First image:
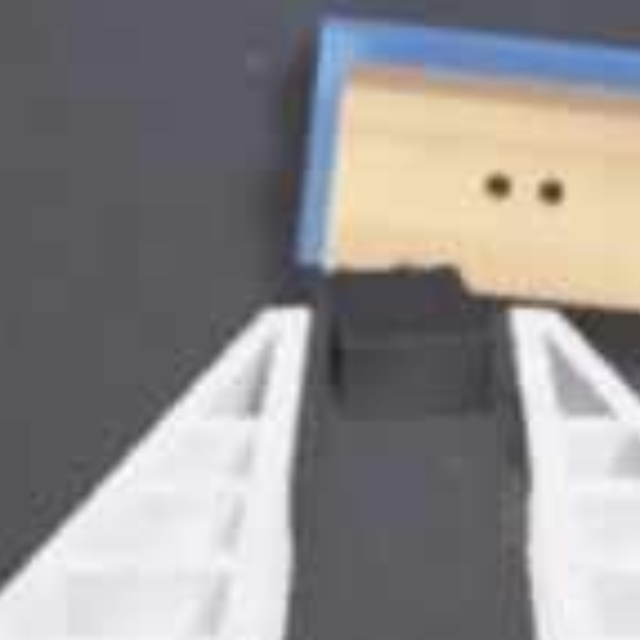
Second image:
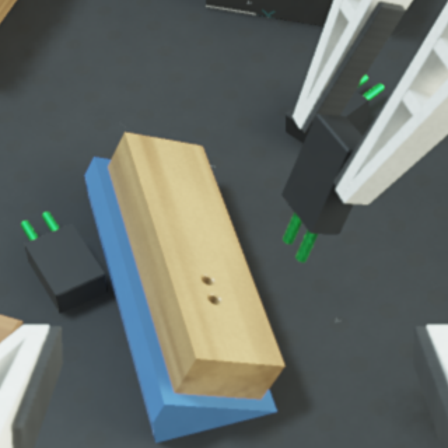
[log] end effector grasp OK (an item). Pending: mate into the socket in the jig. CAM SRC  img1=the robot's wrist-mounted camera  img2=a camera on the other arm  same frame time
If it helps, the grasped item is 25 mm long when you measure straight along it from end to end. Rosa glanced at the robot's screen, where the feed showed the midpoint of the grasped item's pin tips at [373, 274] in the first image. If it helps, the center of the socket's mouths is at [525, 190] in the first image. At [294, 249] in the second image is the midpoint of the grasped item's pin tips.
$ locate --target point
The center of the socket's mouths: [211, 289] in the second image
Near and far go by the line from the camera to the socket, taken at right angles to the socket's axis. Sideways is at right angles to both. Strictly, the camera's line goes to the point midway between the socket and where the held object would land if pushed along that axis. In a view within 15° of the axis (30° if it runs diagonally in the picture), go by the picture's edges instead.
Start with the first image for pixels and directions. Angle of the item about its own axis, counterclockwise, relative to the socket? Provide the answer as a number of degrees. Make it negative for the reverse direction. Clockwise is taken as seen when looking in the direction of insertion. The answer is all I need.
6.7
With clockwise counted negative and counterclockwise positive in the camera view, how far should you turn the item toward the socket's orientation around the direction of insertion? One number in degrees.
-6.7°
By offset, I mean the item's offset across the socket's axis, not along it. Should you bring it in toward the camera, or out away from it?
Out away from it
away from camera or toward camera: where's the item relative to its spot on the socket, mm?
toward camera, 2.0 mm
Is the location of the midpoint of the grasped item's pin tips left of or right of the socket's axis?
left
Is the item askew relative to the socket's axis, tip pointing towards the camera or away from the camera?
away
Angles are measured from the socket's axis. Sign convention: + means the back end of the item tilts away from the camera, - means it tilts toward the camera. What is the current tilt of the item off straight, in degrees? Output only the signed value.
-1.9
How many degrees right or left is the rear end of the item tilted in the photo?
8.4° right.
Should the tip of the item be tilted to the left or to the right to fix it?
The tip should be tilted to the right.
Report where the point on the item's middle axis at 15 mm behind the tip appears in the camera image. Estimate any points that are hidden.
[398, 333]
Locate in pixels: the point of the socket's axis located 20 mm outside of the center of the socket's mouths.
[537, 262]
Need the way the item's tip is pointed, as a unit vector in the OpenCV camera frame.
[-0.14, -0.23, 0.96]
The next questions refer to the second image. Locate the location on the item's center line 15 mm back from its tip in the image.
[325, 180]
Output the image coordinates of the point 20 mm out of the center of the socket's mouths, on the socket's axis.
[255, 216]
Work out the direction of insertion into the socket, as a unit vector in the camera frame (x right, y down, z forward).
[-0.42, 0.71, 0.57]
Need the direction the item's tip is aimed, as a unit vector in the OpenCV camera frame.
[-0.33, 0.80, 0.50]
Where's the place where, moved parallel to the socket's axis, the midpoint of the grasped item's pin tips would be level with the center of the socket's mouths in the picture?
[232, 344]
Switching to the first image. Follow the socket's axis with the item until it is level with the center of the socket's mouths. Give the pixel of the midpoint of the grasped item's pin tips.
[378, 180]
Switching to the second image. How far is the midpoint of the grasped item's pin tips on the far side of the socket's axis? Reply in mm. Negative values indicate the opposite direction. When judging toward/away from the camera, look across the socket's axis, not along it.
-10.6
